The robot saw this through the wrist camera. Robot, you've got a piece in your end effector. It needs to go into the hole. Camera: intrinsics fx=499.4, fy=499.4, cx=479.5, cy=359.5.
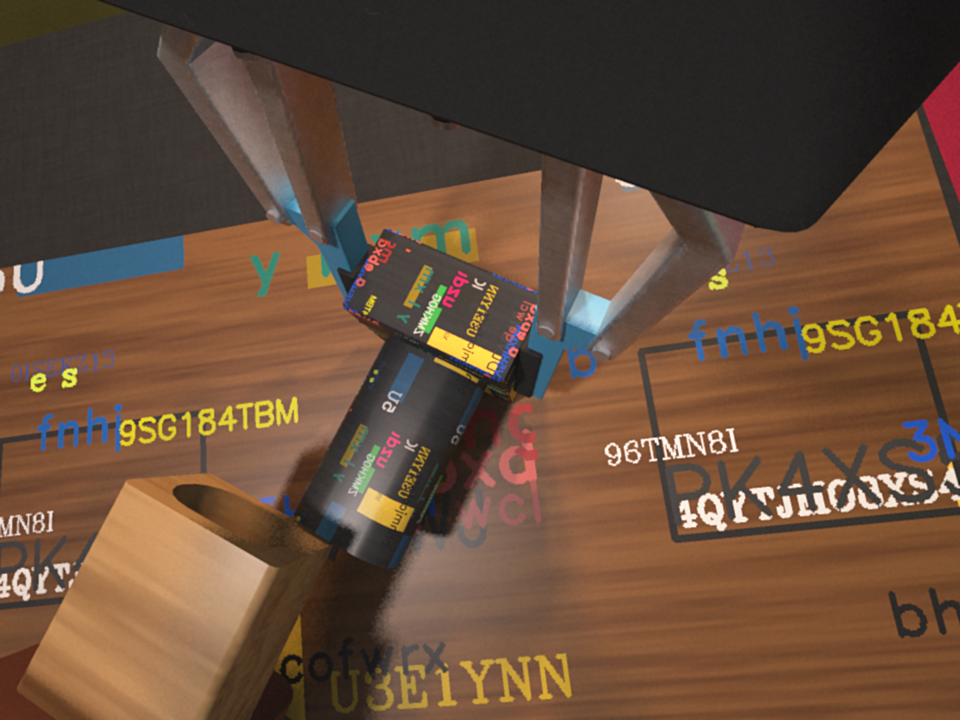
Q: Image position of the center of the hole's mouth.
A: [238, 514]
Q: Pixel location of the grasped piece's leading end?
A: [347, 537]
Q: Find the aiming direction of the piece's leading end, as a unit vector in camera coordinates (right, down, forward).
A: [-0.44, 0.89, -0.14]
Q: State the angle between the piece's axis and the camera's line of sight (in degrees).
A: 74
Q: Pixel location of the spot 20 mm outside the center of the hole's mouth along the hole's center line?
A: [268, 453]
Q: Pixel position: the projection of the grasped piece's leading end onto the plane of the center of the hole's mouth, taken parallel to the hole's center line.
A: [345, 539]
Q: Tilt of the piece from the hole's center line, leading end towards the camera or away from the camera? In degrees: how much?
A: 2° towards
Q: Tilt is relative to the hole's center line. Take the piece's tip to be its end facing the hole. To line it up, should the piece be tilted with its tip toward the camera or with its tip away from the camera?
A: Tilt it 2° with its tip away from the camera.
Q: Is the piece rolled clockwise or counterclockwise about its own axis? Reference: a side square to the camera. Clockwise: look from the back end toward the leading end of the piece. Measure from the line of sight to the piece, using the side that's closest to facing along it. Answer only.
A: clockwise
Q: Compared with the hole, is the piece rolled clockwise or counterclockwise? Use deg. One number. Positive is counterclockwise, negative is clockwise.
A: 0
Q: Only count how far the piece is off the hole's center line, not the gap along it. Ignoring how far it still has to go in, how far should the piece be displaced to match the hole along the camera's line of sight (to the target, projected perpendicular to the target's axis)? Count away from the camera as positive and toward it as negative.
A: -13.6 mm
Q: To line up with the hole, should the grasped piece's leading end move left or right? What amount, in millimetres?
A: 34.4 mm left
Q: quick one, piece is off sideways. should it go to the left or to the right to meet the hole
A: to the left
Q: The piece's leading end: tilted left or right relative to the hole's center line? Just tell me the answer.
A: left
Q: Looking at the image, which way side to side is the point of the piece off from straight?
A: Left
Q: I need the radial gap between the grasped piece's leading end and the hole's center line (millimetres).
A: 37.0
